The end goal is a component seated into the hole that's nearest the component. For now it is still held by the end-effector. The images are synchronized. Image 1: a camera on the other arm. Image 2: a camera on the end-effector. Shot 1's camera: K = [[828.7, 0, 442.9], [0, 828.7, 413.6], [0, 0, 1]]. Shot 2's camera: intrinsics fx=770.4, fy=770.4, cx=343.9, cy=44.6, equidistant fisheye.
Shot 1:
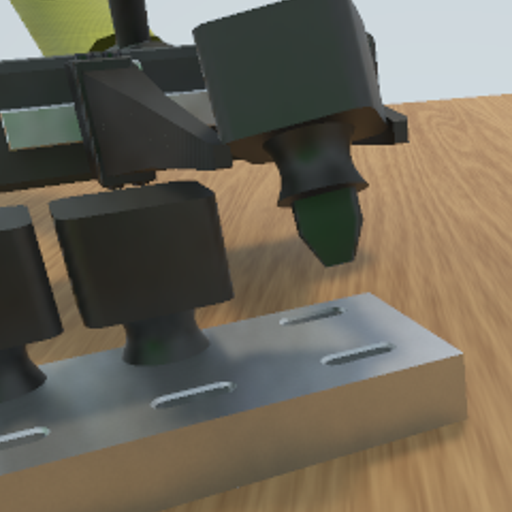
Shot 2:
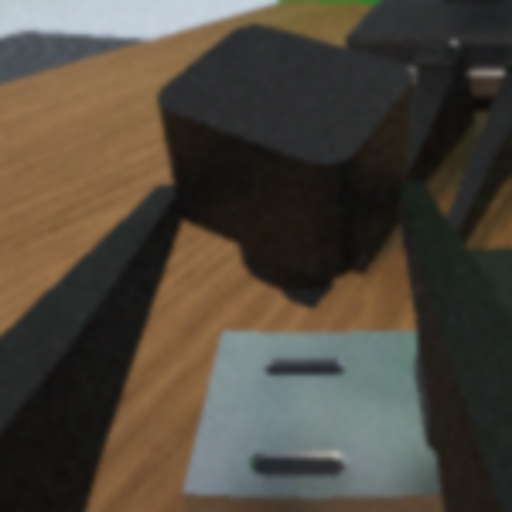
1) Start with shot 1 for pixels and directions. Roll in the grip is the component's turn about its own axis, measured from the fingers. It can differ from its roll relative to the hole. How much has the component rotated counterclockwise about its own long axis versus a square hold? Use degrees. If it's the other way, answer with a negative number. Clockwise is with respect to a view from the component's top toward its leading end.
-29

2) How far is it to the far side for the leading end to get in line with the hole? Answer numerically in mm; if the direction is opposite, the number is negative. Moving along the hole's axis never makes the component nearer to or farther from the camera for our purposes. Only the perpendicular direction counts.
-5

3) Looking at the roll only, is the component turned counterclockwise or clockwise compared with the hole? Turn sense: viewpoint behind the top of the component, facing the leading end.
Clockwise

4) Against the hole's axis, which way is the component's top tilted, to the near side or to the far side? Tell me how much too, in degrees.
21° to the far side

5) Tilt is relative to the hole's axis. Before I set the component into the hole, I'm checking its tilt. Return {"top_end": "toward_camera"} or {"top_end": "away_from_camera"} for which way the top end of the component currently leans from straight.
{"top_end": "away_from_camera"}

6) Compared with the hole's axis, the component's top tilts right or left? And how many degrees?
7° left

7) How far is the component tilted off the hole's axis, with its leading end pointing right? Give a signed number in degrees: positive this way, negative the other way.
7
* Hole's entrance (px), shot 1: [358, 353]
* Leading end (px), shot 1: [340, 264]
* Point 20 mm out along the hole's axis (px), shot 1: [348, 270]
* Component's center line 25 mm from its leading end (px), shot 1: [312, 154]
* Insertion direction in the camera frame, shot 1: [0.07, 0.89, 0.44]
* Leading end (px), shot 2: [300, 301]
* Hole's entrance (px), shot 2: [304, 367]
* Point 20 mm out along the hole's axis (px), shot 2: [301, 287]
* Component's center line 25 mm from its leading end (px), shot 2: [293, 212]
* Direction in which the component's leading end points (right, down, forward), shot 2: [0.01, 0.85, 0.53]
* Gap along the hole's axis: 20 mm
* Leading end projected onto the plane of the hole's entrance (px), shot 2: [303, 381]
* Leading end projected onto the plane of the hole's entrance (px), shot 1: [350, 346]
